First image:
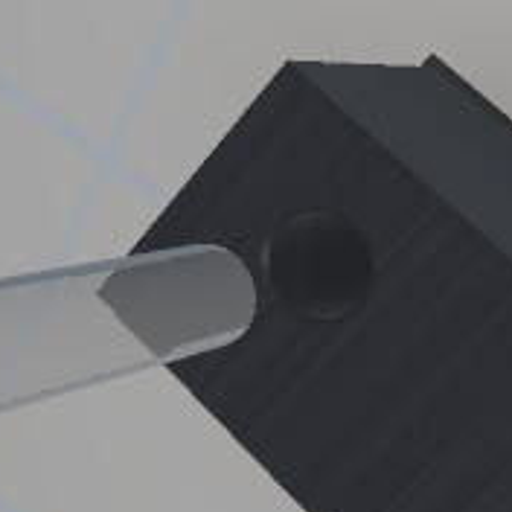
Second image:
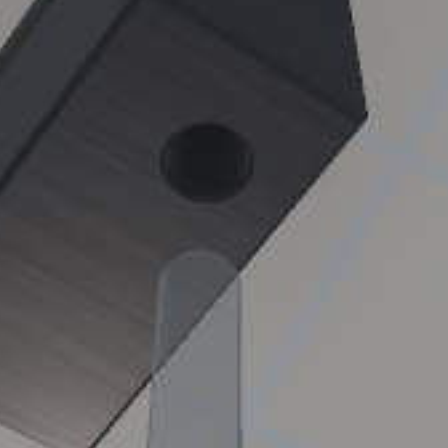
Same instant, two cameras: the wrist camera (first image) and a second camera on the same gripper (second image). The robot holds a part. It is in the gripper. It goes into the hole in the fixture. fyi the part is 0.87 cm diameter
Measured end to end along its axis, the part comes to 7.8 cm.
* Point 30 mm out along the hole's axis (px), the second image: x=202, y=304
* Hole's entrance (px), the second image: x=207, y=162
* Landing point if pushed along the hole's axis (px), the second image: x=204, y=163
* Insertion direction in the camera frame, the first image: [0.57, 0.00, 0.82]
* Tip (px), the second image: x=200, y=281
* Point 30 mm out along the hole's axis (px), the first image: x=188, y=295
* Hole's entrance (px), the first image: x=317, y=265
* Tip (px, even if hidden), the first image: x=211, y=294
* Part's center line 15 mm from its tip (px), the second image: x=197, y=367
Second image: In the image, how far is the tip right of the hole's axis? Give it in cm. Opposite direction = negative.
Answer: 0.0
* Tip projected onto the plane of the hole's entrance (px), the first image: x=317, y=269
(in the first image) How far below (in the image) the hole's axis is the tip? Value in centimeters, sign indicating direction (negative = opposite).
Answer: 0.0
